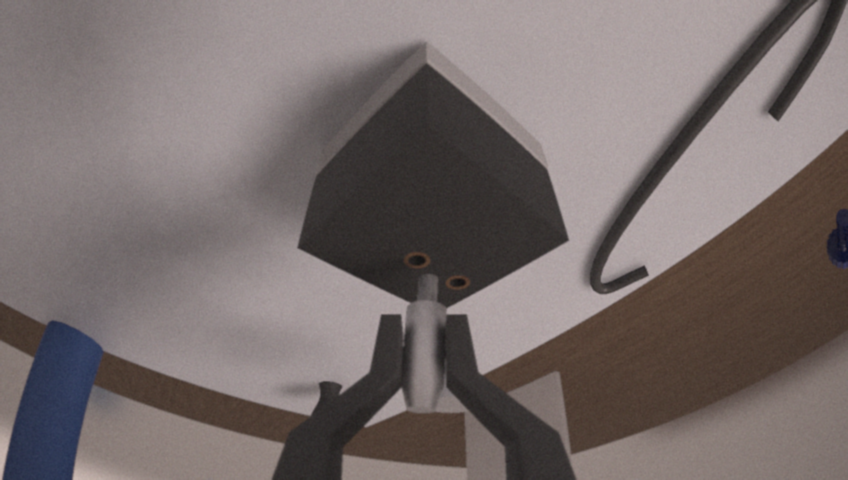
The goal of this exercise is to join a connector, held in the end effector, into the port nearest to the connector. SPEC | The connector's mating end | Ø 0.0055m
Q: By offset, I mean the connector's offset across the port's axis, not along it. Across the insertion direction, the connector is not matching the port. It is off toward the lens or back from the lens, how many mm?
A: Toward the lens, 1 mm.
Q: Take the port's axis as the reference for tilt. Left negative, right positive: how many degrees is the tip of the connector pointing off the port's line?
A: 3°
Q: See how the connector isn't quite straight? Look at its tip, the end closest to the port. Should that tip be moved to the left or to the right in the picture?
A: Left
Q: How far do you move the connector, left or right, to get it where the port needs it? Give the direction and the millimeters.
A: 3 mm left
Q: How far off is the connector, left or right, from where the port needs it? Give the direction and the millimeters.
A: 3 mm right
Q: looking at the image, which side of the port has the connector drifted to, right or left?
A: right
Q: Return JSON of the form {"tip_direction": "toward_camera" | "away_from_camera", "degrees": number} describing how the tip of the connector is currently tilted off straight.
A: {"tip_direction": "toward_camera", "degrees": 3}
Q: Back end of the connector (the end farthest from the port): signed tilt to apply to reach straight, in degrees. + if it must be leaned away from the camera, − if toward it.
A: -3°
